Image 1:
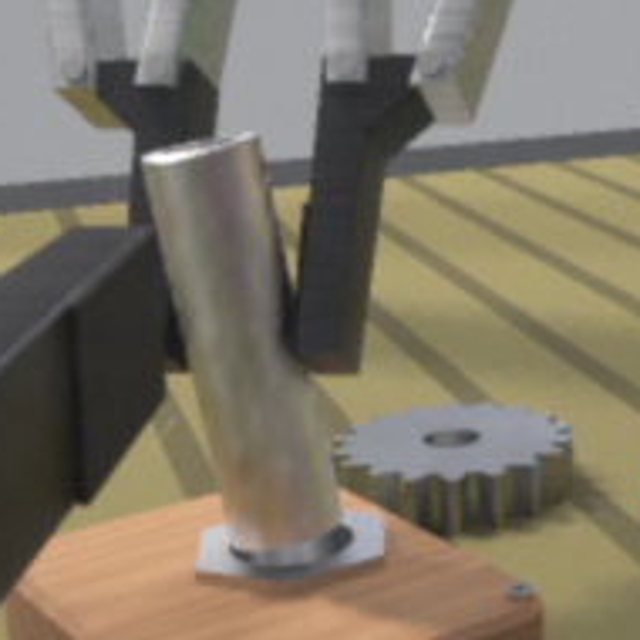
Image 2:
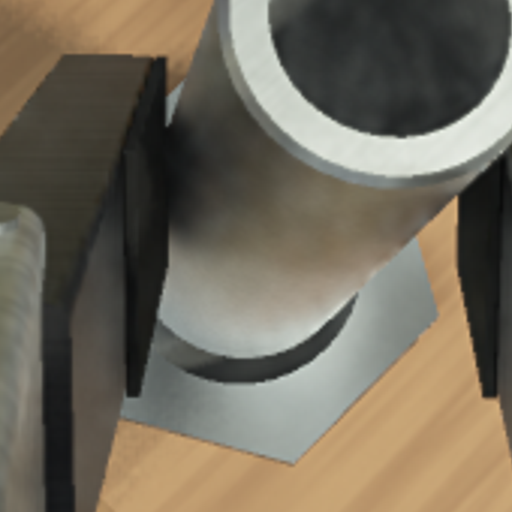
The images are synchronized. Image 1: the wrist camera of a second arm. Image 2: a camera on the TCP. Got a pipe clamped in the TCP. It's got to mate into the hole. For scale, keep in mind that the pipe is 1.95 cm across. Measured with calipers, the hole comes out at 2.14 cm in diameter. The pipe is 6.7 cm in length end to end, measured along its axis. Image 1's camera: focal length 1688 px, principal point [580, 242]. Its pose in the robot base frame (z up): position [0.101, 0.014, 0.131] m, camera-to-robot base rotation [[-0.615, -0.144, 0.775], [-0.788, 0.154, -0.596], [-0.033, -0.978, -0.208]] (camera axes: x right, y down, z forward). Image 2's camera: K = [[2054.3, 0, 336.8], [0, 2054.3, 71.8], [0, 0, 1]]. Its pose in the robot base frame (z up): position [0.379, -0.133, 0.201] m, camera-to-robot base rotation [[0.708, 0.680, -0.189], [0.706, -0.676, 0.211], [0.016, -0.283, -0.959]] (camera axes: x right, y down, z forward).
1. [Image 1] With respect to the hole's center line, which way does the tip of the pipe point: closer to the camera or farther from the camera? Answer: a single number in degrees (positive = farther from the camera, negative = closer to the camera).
-3
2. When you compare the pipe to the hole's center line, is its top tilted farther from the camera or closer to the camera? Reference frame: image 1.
Farther
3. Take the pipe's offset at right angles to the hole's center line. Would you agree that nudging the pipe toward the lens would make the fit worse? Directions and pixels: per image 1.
Yes
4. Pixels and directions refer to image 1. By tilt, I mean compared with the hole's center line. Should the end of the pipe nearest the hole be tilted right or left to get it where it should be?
left
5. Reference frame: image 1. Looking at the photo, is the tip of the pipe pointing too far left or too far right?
It's pointing too far right.
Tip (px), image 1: [287, 528]
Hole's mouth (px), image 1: [292, 541]
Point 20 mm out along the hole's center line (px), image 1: [283, 430]
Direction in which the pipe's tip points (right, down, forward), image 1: [0.18, 0.97, 0.18]
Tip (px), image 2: [243, 246]
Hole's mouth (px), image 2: [241, 263]
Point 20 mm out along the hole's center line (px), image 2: [233, 214]
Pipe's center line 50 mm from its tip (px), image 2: [340, 96]
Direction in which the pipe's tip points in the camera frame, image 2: [-0.17, 0.27, 0.95]
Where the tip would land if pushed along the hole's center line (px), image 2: [244, 252]
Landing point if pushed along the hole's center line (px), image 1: [288, 543]
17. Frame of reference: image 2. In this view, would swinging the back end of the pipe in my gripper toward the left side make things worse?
No
